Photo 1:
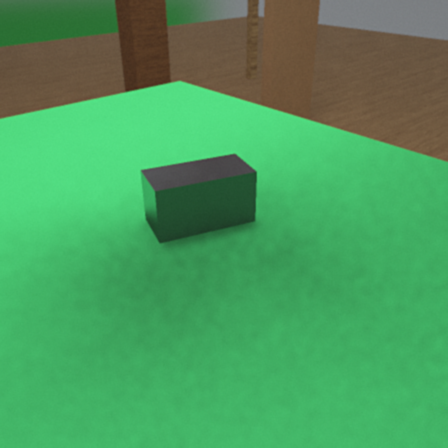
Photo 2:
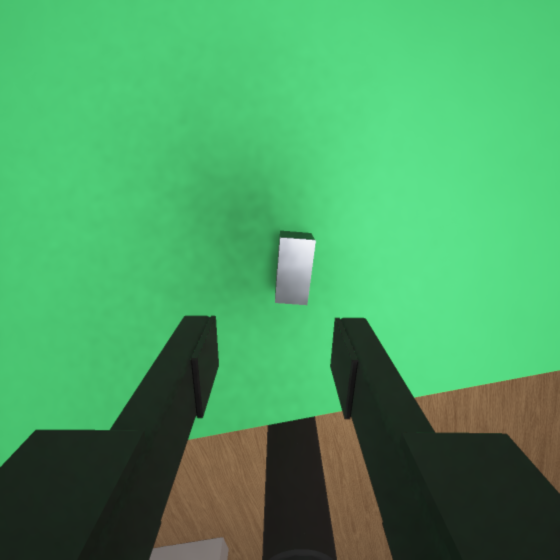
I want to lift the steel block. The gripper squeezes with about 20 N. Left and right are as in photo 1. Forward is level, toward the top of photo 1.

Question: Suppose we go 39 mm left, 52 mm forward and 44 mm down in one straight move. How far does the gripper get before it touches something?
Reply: All the way
